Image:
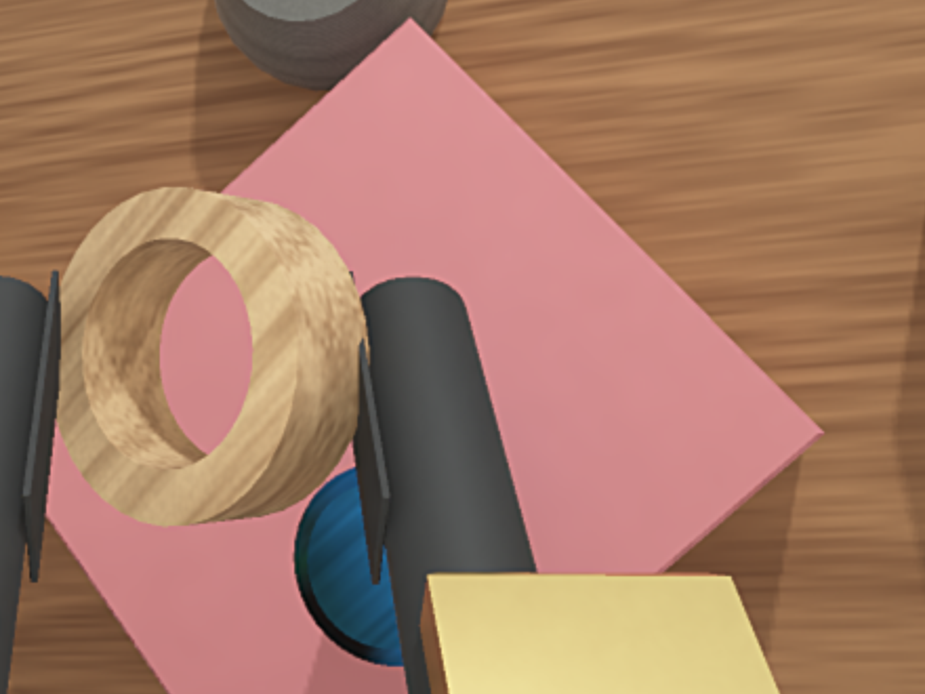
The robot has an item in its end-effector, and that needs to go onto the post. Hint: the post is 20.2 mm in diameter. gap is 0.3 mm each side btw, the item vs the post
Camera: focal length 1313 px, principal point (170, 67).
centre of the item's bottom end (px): (238, 354)
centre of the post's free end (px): (383, 564)
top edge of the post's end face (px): (380, 483)
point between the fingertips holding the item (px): (201, 312)
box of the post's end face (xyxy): [307, 483, 462, 648]
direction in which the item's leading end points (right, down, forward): [0.66, 0.18, 0.73]
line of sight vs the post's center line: 12°
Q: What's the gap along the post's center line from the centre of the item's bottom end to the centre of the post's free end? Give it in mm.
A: Hard to tell when looking along the axis: probably 13 to 29 mm. A look from the side would settle it.
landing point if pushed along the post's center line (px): (282, 359)
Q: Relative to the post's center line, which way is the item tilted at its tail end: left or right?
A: left
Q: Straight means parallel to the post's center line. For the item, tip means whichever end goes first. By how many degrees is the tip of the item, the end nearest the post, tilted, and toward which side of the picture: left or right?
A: 22° to the right
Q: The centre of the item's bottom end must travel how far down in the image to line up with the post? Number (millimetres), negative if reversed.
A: 20.9
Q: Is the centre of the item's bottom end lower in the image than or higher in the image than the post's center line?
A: higher
